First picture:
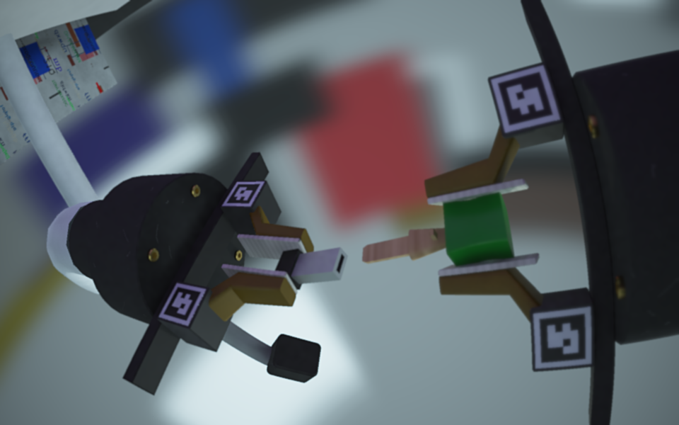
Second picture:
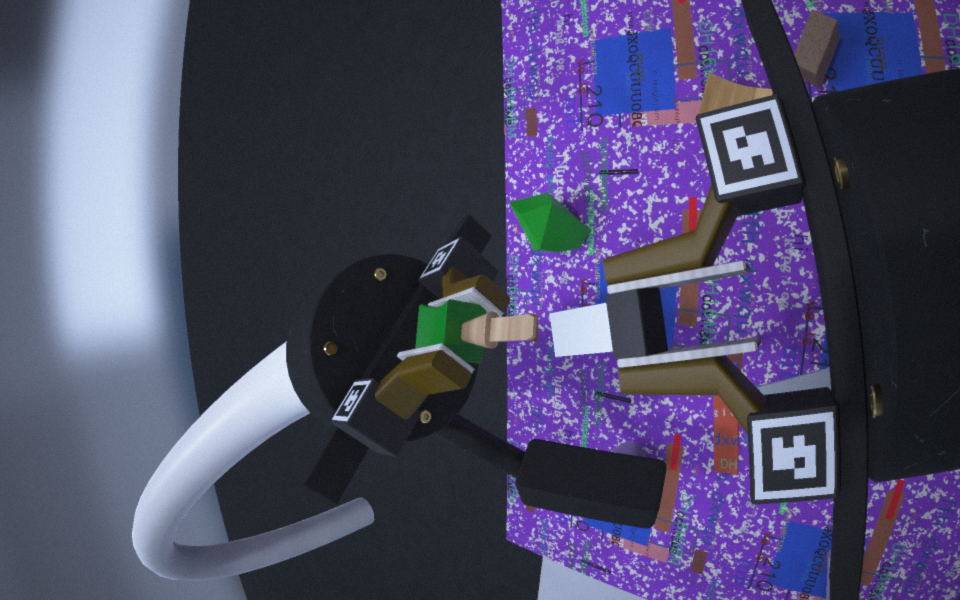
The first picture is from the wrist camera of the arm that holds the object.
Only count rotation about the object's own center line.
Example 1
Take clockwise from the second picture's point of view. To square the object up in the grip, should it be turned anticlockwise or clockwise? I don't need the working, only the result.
Clockwise
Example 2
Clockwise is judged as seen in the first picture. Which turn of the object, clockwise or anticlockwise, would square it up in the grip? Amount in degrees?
Anticlockwise, 29 degrees
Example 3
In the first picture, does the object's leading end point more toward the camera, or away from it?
Away
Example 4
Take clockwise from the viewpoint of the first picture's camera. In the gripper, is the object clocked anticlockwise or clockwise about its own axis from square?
Clockwise
